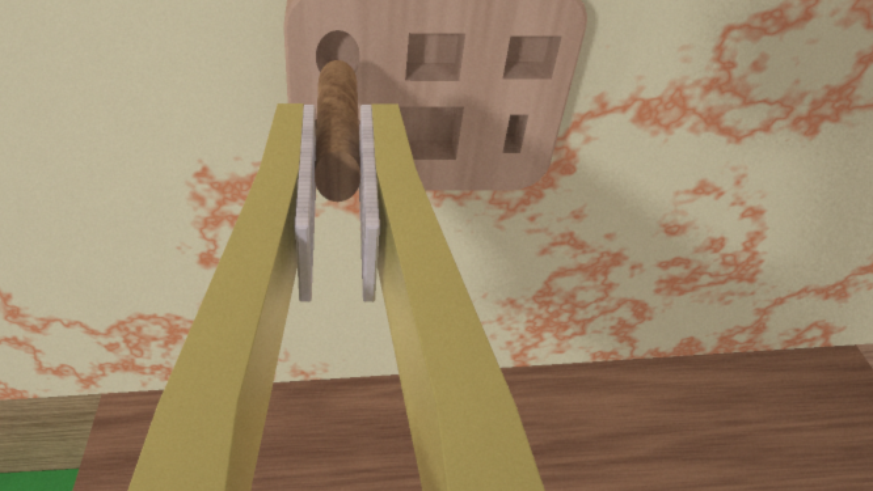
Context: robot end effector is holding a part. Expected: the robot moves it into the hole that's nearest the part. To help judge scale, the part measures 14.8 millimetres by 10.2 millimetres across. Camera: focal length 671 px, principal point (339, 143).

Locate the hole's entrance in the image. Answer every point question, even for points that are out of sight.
(337, 57)
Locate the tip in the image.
(337, 84)
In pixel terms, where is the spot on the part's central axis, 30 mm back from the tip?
(337, 158)
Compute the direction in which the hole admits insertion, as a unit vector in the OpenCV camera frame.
[0.00, -0.62, 0.78]
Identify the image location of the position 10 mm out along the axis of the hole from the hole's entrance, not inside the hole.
(337, 77)
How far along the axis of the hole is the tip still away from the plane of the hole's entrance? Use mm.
11.9 mm
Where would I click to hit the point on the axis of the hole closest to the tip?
(337, 81)
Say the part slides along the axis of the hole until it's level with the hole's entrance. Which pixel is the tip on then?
(337, 60)
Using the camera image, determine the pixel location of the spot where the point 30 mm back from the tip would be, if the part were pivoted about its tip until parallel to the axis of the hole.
(337, 158)
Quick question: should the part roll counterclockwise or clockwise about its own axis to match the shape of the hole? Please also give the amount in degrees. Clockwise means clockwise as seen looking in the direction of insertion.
0 degrees
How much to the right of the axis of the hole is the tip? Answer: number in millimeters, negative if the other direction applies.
0.0
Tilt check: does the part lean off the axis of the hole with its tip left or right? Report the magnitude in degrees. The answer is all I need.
0 degrees
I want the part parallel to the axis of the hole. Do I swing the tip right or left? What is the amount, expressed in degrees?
0 degrees
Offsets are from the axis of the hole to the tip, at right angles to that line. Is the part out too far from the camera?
Yes
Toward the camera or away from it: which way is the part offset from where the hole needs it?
Away
